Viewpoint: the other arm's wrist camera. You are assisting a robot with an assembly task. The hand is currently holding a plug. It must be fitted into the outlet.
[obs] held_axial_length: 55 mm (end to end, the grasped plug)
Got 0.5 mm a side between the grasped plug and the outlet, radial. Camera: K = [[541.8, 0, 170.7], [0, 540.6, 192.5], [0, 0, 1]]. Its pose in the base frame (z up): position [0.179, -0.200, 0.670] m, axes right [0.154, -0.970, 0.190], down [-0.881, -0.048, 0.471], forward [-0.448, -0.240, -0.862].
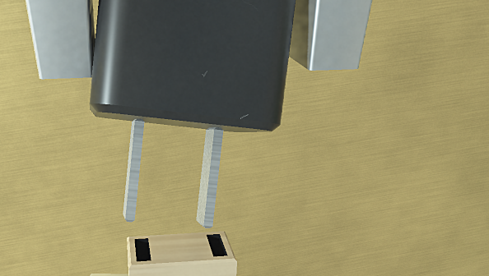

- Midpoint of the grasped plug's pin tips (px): [166, 222]
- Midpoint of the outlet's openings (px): [179, 247]
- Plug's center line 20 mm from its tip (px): [179, 101]
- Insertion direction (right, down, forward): [0.01, 0.90, 0.44]
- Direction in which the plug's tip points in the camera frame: [-0.10, 0.99, 0.09]
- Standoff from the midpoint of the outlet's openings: 4.9 mm
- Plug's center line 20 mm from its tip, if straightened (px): [165, 105]
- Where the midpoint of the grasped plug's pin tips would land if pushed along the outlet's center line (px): [166, 247]
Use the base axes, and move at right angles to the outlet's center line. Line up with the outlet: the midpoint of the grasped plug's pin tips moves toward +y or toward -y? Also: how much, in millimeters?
2.2 mm -y
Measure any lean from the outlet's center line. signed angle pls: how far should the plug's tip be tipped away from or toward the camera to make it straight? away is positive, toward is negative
+21°
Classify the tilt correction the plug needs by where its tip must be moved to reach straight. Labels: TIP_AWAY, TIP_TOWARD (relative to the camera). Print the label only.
TIP_AWAY
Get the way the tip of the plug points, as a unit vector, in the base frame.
[-0.93, 0.03, 0.37]
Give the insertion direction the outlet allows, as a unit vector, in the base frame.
[-0.99, -0.15, 0.05]
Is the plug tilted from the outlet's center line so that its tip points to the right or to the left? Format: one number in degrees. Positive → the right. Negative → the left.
-6
